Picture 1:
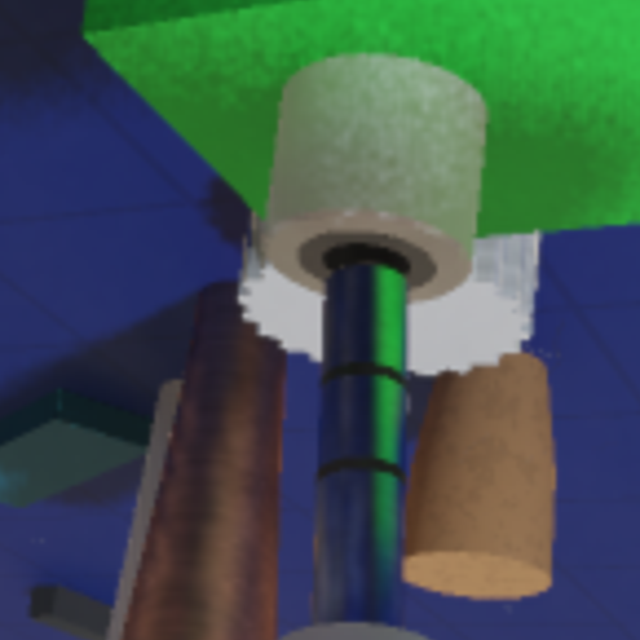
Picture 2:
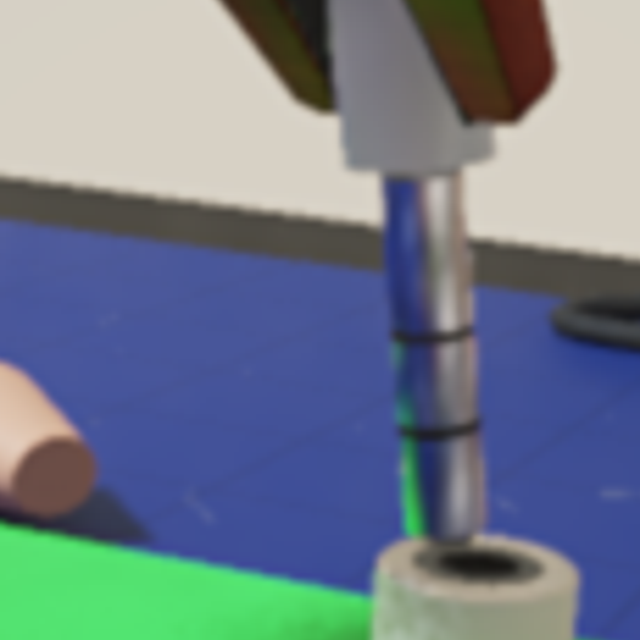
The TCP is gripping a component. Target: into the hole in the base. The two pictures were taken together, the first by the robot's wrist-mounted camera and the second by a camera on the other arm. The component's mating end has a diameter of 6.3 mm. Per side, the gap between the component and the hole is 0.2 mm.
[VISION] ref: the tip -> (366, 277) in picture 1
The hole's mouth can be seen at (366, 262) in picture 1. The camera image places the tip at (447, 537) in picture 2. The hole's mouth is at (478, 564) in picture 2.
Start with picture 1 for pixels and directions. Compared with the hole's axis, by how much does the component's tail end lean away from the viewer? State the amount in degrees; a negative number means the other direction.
-7
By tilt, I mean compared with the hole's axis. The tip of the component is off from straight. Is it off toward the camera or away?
away
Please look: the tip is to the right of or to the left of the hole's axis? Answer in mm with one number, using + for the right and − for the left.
0.1
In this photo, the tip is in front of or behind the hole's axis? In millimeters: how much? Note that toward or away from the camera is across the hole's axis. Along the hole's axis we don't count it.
In front, 3.6 mm
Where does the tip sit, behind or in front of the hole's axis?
In front
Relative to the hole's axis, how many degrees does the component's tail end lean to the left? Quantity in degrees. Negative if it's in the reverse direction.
-4
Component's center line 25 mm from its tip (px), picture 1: (358, 586)
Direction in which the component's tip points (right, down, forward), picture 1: [0.02, -0.92, 0.39]
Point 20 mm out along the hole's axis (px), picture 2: (499, 321)
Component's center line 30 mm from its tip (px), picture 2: (419, 160)
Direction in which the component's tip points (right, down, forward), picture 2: [0.08, 0.95, 0.31]
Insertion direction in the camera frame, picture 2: [-0.06, 0.96, 0.28]
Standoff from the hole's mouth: 2.8 mm
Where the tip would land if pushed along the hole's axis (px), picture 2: (444, 571)
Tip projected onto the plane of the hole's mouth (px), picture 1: (370, 242)
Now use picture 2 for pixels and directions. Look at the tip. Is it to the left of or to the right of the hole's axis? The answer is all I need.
Left
